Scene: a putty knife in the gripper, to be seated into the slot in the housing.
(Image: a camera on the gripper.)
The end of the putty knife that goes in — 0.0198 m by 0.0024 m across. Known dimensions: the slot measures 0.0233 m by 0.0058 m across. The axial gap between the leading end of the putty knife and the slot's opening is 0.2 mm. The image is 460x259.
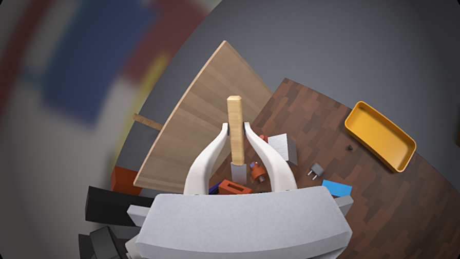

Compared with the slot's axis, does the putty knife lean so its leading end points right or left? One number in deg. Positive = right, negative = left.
+1
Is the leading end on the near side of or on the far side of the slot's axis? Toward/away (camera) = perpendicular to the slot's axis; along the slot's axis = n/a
far side
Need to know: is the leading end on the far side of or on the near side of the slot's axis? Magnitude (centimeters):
0.80 cm to the far side
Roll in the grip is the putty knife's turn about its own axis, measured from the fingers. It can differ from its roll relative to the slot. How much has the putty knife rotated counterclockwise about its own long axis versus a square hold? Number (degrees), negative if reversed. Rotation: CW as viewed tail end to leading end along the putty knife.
-18
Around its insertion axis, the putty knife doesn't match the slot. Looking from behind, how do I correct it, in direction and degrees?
Clockwise by 14°
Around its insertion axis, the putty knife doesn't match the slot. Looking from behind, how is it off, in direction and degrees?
Counter-clockwise by 14°
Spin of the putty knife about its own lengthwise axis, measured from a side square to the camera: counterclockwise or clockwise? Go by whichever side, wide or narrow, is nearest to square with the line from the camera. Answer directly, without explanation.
clockwise
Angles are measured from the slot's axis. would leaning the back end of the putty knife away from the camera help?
yes
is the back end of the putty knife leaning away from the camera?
no
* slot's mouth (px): (235, 187)
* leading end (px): (239, 182)
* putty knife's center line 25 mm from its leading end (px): (238, 169)
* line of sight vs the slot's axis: 46°
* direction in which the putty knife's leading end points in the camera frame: [0.08, 0.90, 0.43]
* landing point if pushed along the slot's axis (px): (239, 183)
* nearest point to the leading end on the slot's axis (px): (235, 187)
